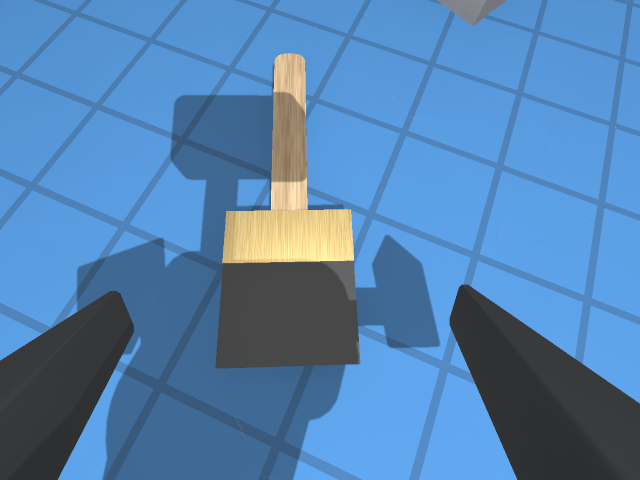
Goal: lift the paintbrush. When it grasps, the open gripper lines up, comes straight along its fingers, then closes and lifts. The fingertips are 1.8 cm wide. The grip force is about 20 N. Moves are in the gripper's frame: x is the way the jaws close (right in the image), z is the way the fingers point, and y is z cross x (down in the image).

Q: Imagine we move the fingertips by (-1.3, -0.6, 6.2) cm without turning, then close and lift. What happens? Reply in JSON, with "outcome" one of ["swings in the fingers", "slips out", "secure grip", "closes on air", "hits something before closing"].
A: {"outcome": "secure grip"}

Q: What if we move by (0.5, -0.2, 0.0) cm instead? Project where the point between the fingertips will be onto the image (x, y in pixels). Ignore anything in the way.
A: (309, 302)

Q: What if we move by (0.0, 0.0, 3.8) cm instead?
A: (296, 245)

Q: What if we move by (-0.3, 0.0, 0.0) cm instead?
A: (284, 307)

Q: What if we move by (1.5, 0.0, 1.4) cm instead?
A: (333, 278)

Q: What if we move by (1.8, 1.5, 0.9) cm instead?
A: (343, 318)

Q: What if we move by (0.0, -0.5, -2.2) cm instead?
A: (289, 351)

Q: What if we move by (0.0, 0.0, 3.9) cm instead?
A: (296, 244)
